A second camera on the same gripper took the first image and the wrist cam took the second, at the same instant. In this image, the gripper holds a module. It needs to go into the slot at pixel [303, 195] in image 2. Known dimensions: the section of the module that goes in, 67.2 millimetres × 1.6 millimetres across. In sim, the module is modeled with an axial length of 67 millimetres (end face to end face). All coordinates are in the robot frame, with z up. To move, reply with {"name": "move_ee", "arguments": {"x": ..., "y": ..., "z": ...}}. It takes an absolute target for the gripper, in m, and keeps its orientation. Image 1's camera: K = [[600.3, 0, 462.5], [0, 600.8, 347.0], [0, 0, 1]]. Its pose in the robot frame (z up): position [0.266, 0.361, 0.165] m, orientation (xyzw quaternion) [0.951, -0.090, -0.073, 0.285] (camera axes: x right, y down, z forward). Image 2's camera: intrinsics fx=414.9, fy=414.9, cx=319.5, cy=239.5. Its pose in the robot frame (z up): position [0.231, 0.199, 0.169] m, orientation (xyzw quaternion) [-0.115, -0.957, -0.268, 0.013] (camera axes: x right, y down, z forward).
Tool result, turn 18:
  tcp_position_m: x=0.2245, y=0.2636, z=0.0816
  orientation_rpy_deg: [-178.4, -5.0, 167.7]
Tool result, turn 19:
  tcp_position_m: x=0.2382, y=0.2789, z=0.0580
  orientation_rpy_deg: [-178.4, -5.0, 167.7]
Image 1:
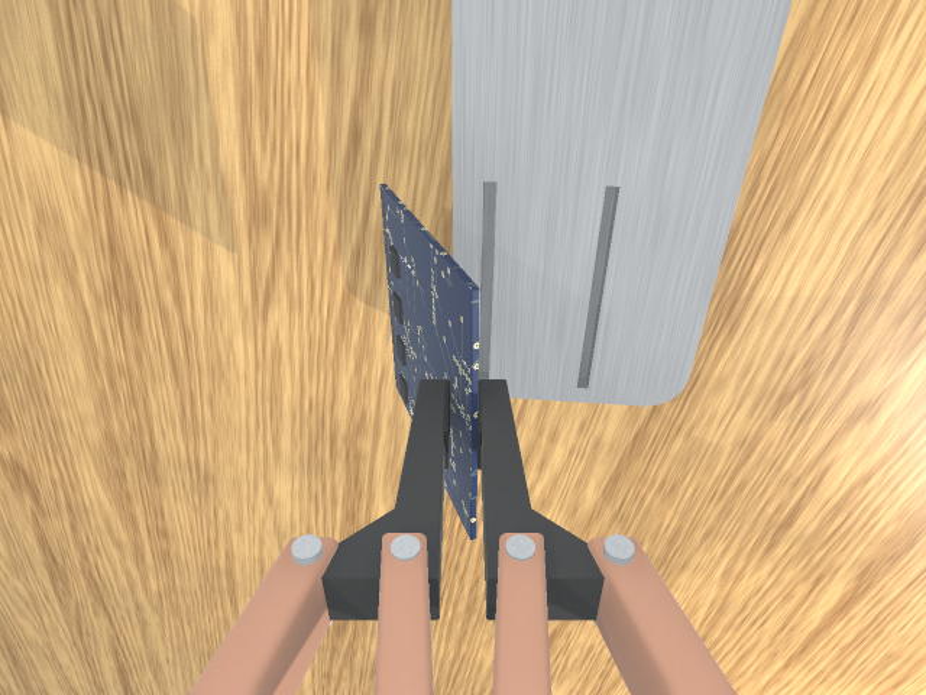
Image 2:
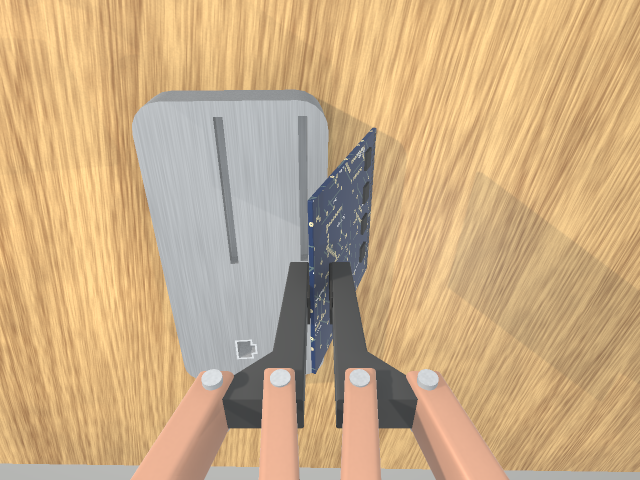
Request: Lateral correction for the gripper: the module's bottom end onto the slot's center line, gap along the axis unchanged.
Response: {"name": "move_ee", "arguments": {"x": 0.2654, "y": 0.2710, "z": 0.0580}}
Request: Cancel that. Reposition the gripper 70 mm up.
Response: {"name": "move_ee", "arguments": {"x": 0.2382, "y": 0.2789, "z": 0.1280}}
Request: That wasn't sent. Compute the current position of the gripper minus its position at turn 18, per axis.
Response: x=0.0137, y=0.0153, z=-0.0236
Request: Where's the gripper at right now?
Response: x=0.2382, y=0.2789, z=0.0580
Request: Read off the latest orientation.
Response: [-178.4, -5.0, 167.7]
